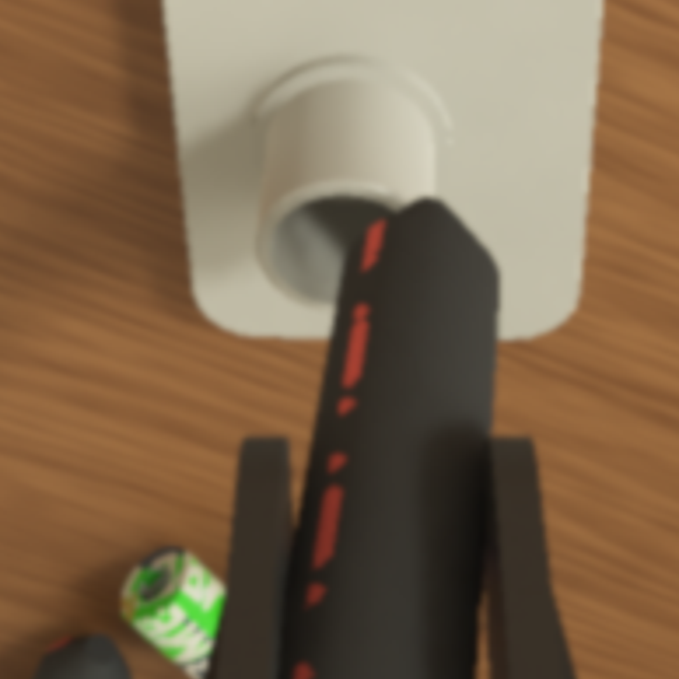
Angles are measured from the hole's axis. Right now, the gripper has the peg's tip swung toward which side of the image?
Right
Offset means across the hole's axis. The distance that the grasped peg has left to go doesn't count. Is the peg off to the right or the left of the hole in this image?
The right
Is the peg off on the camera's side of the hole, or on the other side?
the camera's side
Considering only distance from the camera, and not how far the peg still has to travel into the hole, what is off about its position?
It is too close to the camera
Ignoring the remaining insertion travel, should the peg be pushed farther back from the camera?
Yes.
